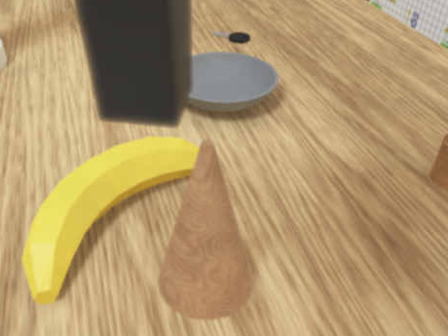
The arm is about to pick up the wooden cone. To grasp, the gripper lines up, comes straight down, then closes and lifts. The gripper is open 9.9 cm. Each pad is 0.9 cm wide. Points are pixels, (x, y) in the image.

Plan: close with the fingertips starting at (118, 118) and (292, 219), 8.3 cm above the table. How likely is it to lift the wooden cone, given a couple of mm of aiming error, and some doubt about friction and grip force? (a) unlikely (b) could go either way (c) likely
a
